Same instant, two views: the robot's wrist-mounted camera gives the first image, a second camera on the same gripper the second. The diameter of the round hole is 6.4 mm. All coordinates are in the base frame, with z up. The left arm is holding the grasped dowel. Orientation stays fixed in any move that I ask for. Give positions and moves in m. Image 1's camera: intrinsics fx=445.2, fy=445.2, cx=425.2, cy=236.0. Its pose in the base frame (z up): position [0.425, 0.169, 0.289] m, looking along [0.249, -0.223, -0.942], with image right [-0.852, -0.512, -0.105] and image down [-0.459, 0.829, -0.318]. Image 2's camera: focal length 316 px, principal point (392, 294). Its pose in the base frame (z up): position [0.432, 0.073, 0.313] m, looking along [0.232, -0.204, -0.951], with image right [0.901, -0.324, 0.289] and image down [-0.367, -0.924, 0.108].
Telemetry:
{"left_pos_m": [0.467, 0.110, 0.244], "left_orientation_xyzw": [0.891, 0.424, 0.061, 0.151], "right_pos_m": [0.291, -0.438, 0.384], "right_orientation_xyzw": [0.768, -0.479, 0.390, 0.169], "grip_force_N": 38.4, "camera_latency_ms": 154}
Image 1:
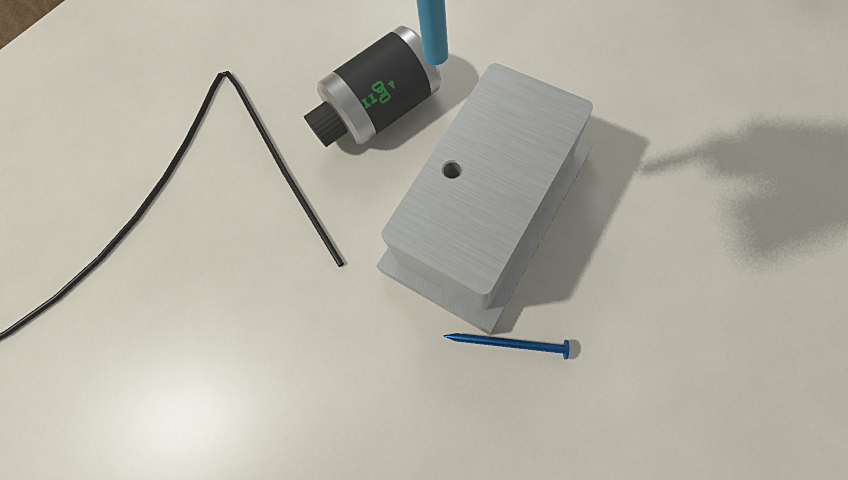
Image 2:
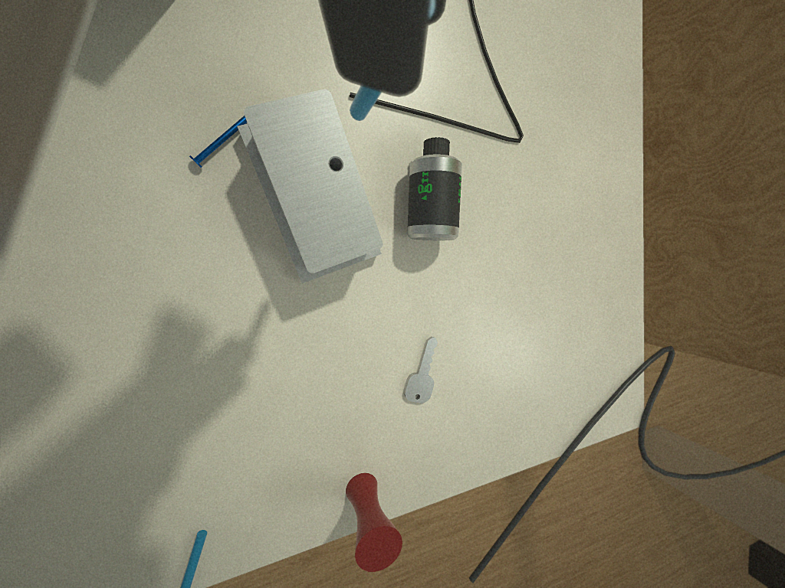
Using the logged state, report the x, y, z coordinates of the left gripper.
[0.467, 0.110, 0.244]

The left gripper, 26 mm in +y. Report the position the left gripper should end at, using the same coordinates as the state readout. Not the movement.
[0.467, 0.136, 0.244]

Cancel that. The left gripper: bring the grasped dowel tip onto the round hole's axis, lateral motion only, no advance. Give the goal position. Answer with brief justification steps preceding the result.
Now at [0.467, 0.110, 0.244]
Move by [-0.001, -0.001, 0.000]
x: 0.467 - 0.001 = 0.466
y: 0.110 - 0.001 = 0.109
z: 0.244 + 0.000 = 0.244
=> [0.466, 0.109, 0.244]
